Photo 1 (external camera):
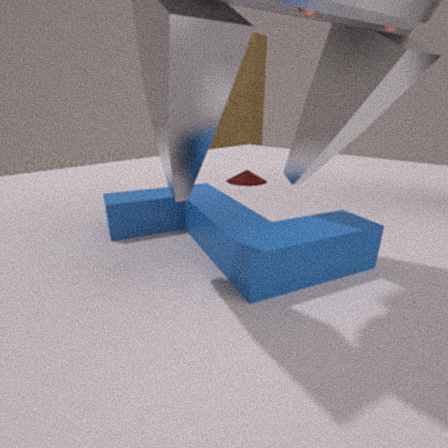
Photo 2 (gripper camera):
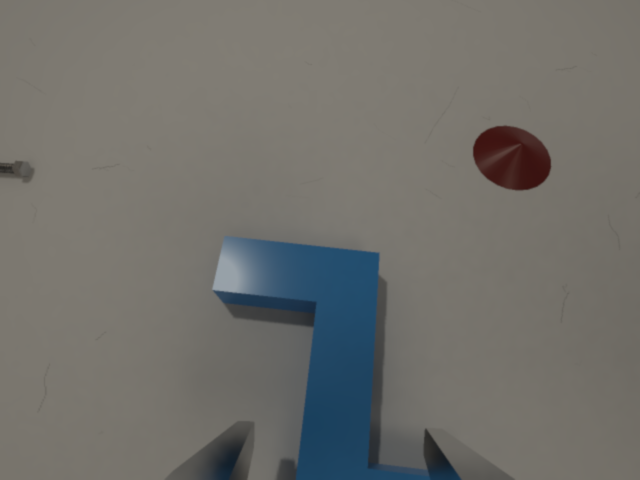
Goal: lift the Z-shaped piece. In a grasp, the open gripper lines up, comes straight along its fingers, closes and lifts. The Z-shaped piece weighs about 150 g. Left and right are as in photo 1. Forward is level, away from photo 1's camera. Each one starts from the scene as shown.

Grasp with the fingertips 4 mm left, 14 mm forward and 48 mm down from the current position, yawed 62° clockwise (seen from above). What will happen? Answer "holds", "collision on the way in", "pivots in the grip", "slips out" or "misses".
collision on the way in

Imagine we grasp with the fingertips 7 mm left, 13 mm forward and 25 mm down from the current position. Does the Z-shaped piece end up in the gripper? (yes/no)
yes

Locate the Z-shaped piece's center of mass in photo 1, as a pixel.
[222, 226]

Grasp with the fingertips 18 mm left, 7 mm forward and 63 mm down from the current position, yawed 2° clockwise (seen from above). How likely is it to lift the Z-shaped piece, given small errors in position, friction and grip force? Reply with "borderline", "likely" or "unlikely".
unlikely

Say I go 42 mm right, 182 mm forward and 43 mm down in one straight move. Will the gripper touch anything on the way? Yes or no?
Yes

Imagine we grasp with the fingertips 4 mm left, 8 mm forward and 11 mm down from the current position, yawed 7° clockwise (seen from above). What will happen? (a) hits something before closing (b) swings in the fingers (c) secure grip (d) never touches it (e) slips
d

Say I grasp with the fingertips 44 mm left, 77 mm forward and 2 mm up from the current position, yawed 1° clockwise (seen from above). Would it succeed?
No

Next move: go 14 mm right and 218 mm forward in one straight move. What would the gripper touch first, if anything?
Nothing
